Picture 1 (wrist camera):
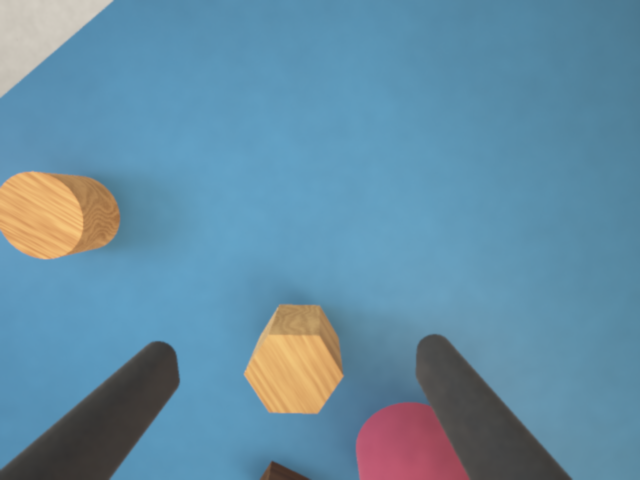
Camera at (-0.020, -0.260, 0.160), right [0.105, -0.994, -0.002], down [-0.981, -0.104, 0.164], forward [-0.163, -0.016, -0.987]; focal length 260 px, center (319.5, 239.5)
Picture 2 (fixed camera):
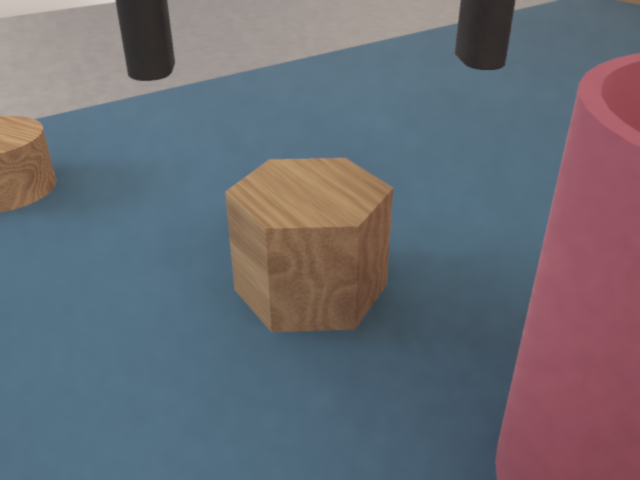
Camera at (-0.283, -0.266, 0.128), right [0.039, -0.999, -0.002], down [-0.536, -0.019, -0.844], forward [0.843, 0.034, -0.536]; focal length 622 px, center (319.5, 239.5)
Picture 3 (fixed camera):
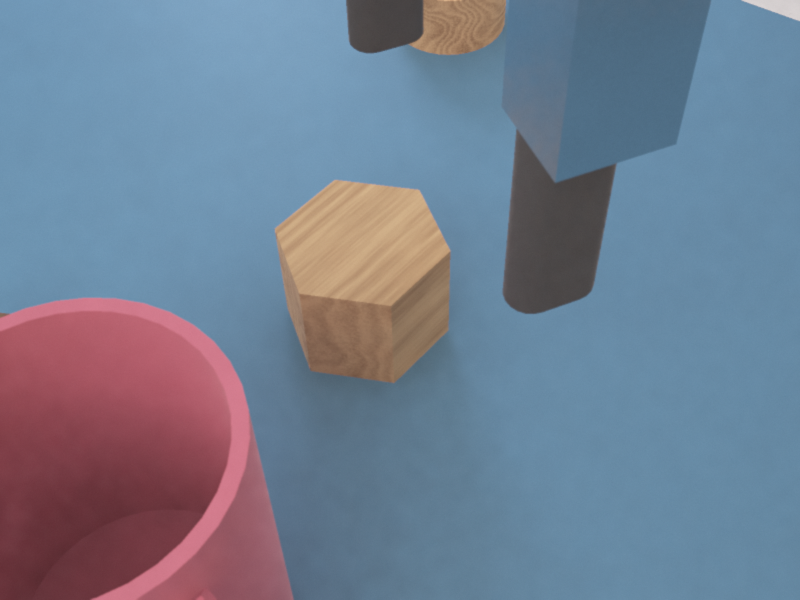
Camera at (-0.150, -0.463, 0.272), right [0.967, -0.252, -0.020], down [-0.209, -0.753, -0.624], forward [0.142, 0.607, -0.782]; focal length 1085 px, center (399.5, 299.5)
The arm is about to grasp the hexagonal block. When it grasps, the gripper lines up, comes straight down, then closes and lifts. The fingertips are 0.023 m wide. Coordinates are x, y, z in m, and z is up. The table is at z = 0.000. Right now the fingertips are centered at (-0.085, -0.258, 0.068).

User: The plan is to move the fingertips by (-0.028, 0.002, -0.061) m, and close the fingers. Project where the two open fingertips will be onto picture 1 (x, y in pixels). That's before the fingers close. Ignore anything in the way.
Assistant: (226, 344) and (370, 340)

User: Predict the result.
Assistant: It's held firmly, and lifts cleanly.

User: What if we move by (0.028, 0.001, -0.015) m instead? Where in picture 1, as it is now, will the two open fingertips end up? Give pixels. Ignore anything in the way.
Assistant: (196, 285) and (410, 279)

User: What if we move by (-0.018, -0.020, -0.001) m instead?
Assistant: (229, 410) and (456, 405)

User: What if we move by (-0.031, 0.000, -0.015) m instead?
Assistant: (195, 405) and (392, 400)

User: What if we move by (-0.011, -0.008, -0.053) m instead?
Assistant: (240, 328) and (393, 324)

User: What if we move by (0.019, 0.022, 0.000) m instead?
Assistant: (121, 316) and (365, 310)

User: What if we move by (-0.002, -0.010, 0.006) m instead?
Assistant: (198, 385) and (447, 379)

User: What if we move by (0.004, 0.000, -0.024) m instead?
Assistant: (206, 327) and (398, 322)
